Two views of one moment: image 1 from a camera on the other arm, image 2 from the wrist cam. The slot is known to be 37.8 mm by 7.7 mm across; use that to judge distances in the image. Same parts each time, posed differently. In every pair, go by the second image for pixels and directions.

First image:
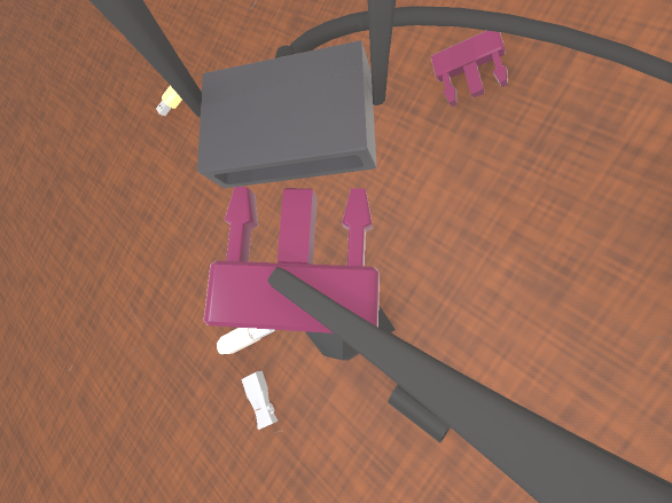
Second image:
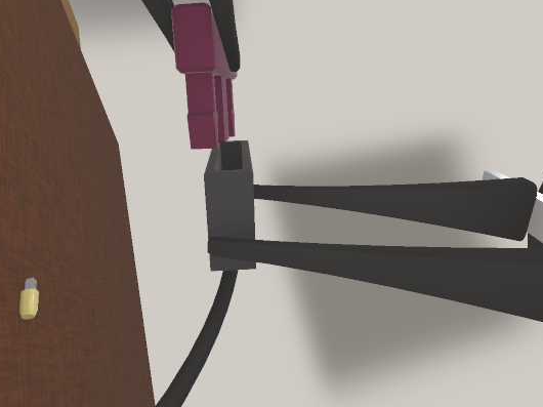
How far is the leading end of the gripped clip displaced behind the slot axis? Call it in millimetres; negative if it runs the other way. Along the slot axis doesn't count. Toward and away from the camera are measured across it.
-1.9
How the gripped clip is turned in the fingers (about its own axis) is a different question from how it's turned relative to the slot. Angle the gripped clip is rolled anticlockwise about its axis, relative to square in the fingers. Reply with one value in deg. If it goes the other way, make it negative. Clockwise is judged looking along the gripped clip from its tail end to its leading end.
-0.1
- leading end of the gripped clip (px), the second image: (215, 141)
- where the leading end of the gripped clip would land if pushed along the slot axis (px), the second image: (216, 155)
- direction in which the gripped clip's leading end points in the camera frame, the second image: [0.04, 0.98, 0.20]

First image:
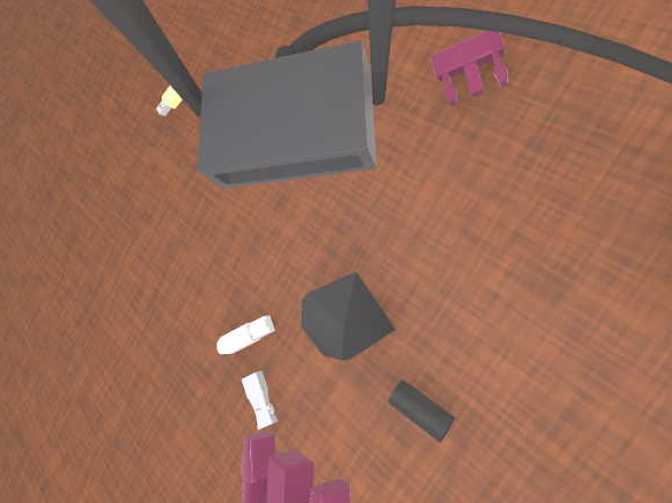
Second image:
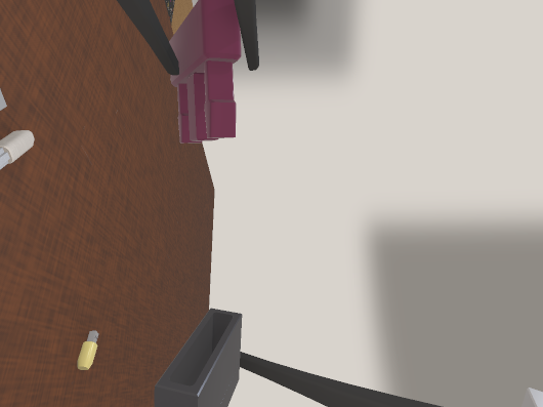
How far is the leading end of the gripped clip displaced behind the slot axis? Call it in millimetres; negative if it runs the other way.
0.9
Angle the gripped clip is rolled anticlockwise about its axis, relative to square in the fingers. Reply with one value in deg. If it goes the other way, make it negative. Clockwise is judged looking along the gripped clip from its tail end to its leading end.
30.5
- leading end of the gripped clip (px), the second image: (204, 140)
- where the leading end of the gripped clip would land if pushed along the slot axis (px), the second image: (198, 341)
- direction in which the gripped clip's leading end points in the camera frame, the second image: [0.04, 1.00, 0.06]

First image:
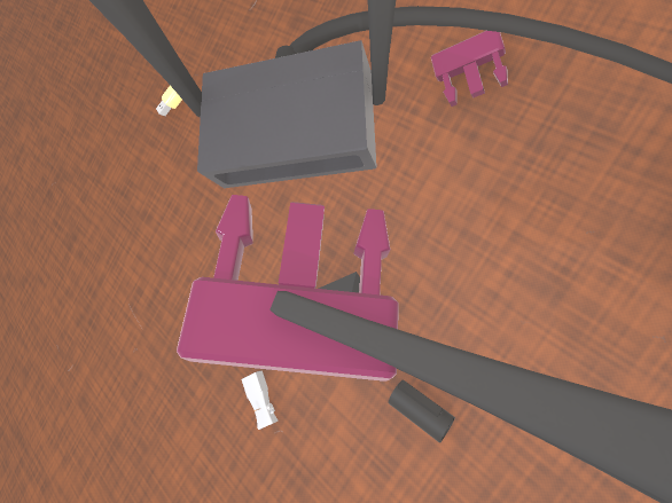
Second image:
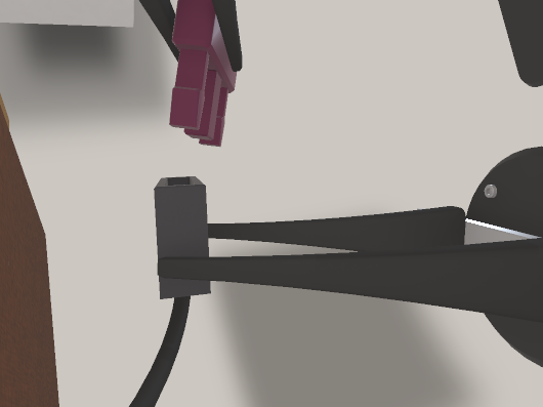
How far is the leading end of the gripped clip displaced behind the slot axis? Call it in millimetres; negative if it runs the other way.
-7.1
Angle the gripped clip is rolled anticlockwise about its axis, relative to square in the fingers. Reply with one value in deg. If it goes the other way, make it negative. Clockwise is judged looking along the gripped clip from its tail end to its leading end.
0.6
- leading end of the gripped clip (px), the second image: (198, 137)
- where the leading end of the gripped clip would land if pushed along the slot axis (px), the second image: (200, 180)
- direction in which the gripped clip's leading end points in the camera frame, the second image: [-0.13, 0.99, -0.05]

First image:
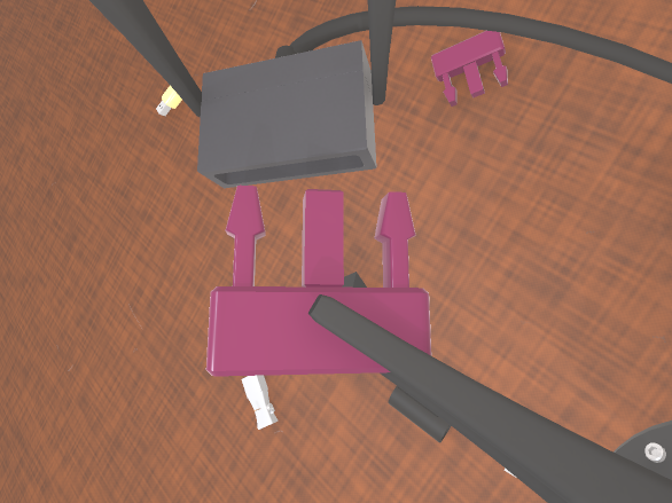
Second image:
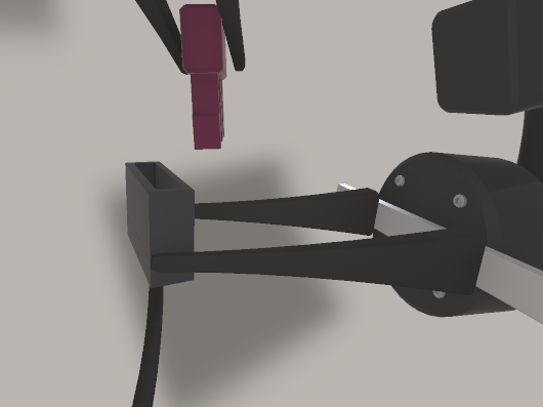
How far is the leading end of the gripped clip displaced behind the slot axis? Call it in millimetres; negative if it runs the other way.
-8.8
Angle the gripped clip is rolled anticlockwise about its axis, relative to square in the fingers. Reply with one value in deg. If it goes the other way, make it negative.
8.4
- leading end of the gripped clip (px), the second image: (211, 141)
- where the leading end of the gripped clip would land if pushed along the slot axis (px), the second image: (210, 180)
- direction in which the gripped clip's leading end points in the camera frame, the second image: [0.02, 0.98, 0.21]

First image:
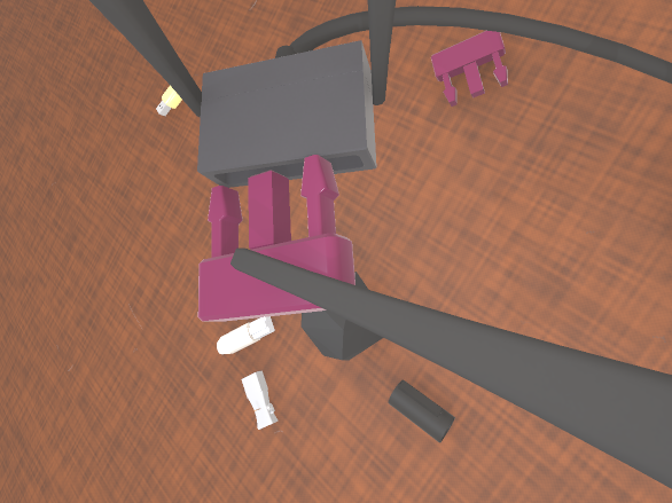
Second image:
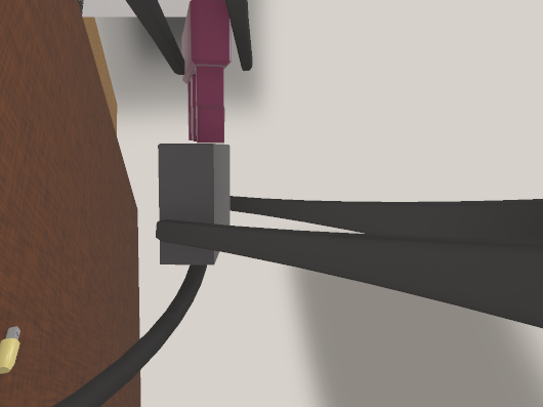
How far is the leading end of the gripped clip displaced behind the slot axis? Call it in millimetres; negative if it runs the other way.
5.0
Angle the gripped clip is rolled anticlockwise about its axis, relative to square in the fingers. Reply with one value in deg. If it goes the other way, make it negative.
19.6
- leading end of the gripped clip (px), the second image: (204, 141)
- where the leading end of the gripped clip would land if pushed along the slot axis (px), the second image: (204, 144)
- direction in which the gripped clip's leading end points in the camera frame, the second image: [0.00, 0.99, 0.12]
